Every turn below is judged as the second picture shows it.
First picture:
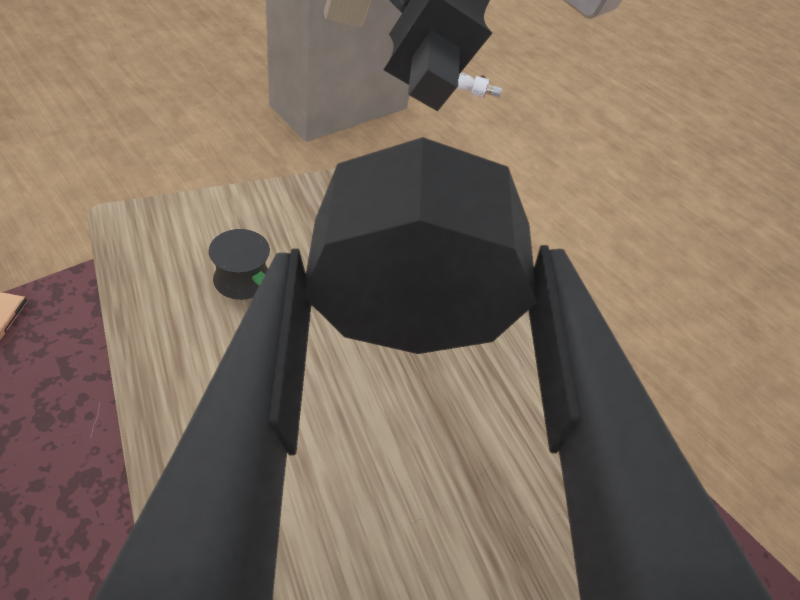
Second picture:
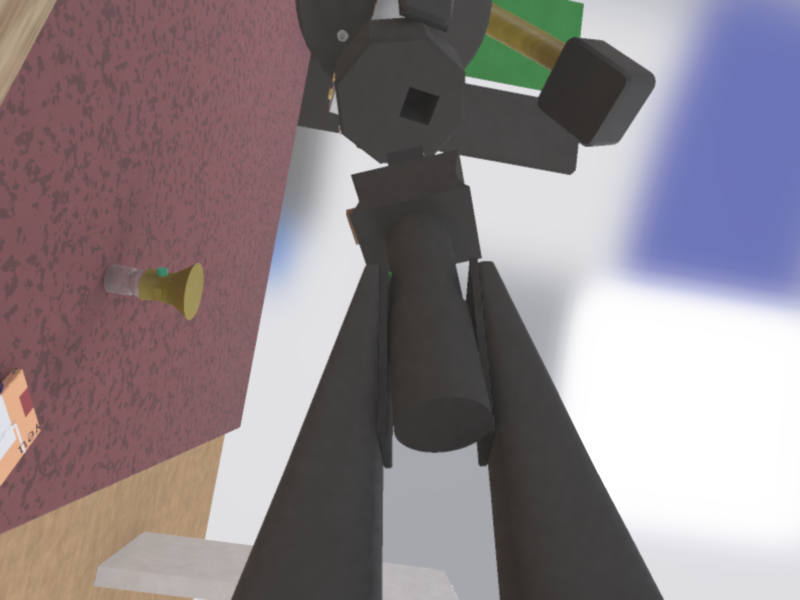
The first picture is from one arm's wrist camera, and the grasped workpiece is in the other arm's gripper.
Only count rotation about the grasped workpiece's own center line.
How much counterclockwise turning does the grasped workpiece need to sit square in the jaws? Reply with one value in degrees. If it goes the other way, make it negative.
-11
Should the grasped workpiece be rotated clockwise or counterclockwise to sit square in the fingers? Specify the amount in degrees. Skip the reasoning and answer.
Clockwise, 11°
